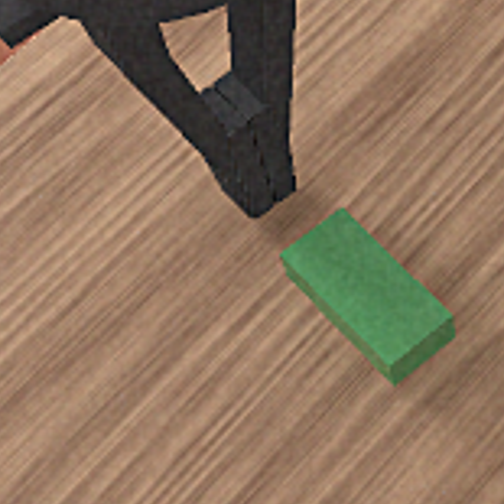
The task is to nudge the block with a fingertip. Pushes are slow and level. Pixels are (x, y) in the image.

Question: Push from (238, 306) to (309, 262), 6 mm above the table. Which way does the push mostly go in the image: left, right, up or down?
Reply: right

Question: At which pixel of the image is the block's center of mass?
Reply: (367, 295)

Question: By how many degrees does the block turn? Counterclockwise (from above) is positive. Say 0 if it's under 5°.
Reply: -27
